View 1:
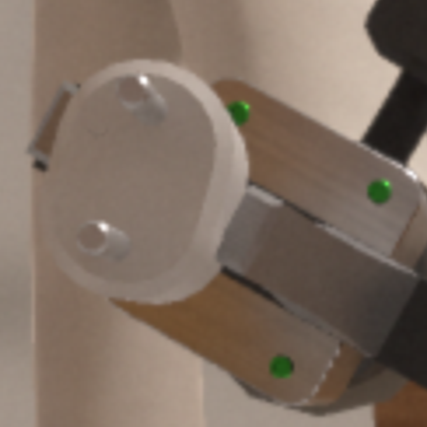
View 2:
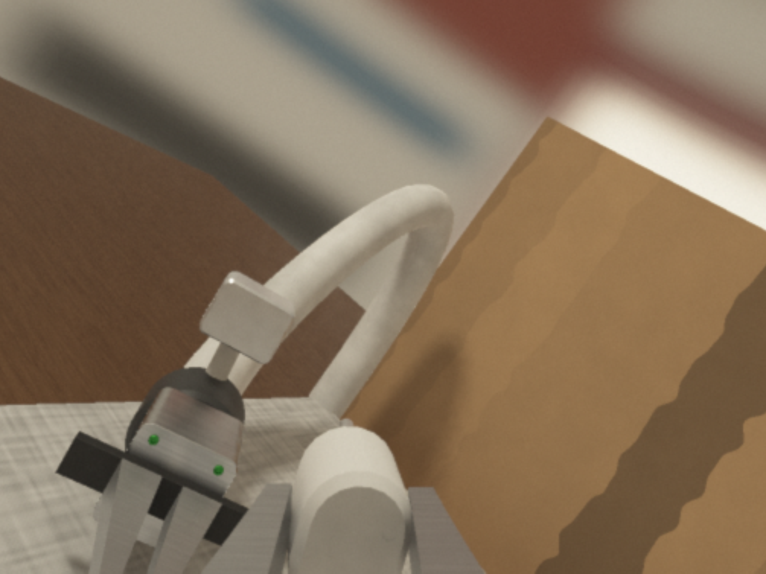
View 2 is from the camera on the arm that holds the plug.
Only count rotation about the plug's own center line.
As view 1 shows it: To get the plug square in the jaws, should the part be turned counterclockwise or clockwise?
Clockwise
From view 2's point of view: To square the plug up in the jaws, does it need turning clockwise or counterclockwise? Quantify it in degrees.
Counterclockwise, 14°
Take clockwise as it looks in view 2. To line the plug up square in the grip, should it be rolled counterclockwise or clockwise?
Counterclockwise
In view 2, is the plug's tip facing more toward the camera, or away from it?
Away
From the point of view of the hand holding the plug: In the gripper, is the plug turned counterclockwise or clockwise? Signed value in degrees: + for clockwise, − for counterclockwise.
14
